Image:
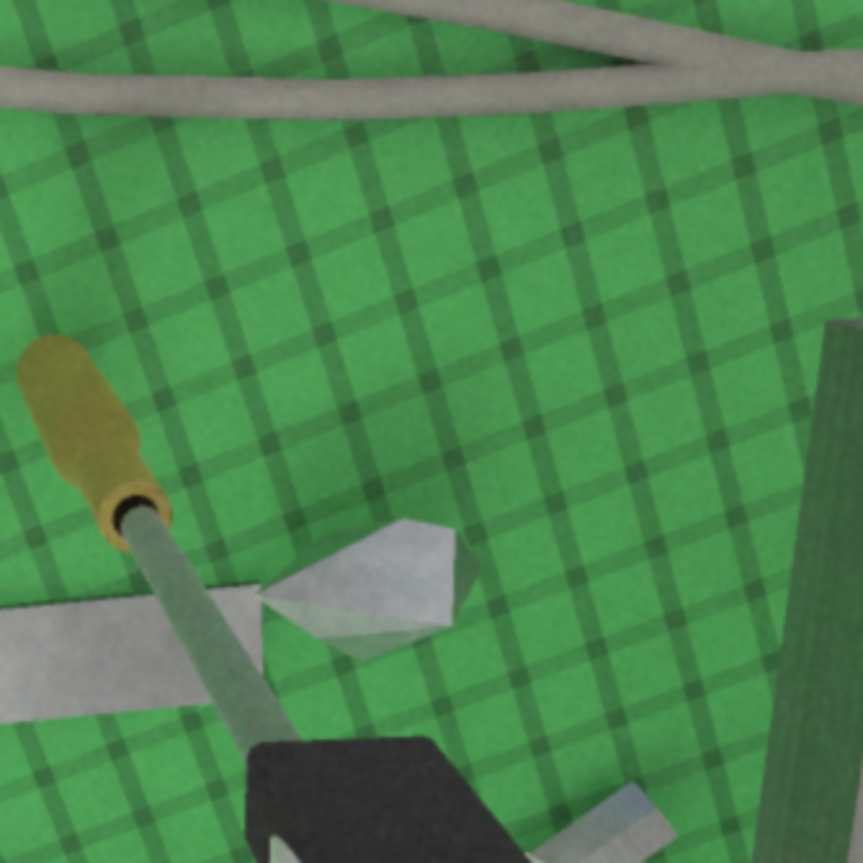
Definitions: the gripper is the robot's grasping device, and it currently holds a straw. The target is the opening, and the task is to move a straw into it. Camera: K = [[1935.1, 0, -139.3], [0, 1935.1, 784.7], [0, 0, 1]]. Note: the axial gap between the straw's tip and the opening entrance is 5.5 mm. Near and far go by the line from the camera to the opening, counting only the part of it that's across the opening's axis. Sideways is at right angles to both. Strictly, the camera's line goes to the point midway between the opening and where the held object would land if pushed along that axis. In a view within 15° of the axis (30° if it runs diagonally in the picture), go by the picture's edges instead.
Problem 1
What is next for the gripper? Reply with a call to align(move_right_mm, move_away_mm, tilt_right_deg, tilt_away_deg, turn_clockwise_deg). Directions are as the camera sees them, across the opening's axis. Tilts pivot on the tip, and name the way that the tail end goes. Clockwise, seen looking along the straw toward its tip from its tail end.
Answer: align(-0.1, 0.2, 0, 0, 0)

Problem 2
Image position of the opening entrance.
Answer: (135, 517)

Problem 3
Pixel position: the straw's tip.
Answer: (141, 526)

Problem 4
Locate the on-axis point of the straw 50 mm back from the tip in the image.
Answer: (208, 640)

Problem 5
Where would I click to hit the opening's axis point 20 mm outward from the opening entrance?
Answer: (158, 557)

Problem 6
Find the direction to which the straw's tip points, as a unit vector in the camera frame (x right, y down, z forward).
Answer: [0.00, -0.36, 0.93]

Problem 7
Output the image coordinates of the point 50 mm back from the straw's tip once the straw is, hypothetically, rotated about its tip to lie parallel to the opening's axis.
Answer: (207, 643)

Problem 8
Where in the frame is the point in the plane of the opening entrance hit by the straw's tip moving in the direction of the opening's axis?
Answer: (135, 516)
